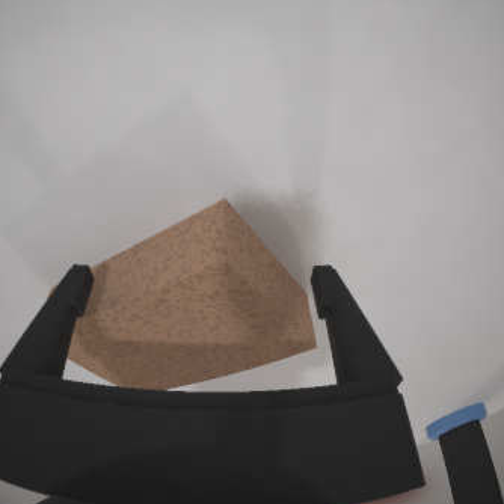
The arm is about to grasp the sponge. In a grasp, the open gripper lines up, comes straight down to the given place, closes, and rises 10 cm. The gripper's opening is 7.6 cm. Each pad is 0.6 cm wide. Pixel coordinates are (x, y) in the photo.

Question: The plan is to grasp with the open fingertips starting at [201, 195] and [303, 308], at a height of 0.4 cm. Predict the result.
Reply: It's held firmly, and lifts cleanly.
